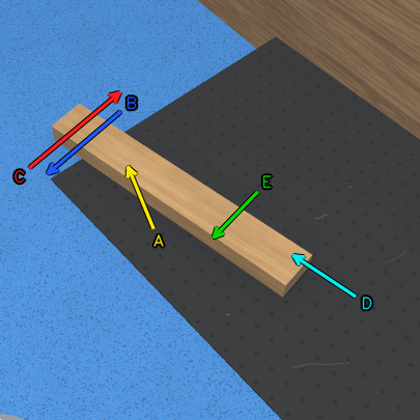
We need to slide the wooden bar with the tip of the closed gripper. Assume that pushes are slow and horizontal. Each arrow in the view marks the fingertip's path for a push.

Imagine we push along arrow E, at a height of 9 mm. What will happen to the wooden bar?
It slides, and turns clockwise by about 20° (seen from above).
